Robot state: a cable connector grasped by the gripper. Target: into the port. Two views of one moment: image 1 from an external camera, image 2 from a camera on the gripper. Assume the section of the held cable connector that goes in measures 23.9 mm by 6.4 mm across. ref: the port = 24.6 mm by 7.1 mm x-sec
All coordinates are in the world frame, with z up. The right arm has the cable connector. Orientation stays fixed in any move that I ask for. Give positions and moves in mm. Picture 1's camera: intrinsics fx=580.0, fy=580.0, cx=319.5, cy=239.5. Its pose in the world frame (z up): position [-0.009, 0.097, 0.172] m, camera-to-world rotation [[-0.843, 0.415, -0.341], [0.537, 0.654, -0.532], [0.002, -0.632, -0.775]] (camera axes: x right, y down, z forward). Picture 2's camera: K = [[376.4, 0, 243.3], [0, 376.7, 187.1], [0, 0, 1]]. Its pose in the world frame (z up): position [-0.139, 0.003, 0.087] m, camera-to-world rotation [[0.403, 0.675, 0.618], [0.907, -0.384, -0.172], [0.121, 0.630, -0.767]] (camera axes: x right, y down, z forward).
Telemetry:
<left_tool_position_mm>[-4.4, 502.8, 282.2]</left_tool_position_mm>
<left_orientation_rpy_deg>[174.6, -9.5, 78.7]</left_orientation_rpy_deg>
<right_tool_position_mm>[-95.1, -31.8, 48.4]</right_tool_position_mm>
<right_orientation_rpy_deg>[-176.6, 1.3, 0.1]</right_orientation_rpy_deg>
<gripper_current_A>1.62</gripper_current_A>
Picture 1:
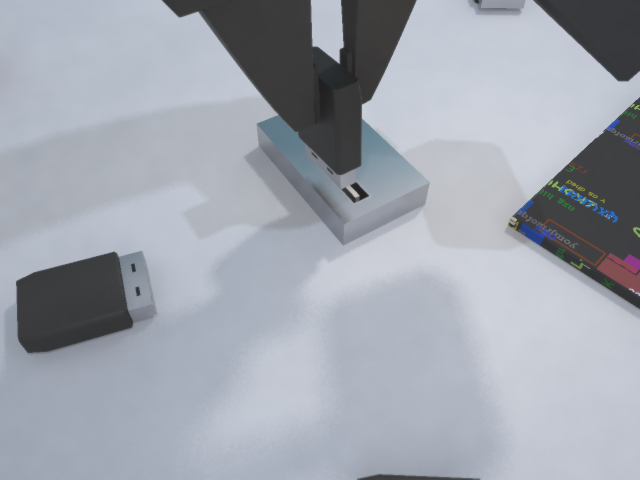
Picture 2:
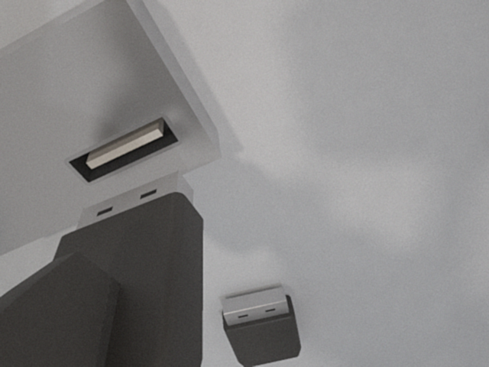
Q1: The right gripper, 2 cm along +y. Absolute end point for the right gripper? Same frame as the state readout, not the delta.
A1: [-95.1, -11.8, 48.4]

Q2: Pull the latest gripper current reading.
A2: 1.62 A
